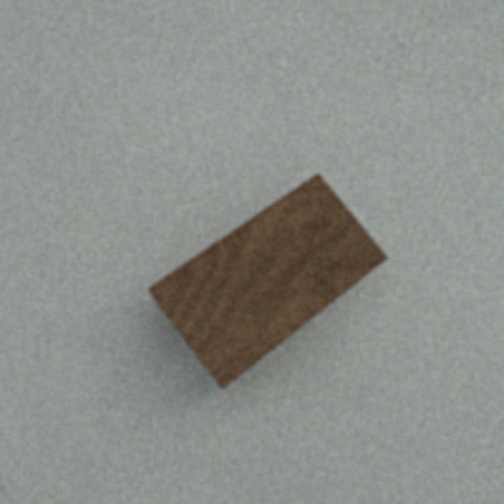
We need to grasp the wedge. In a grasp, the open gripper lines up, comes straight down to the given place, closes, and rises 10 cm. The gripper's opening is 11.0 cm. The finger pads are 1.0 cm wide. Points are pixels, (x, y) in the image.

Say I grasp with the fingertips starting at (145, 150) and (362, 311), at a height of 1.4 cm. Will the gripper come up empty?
No
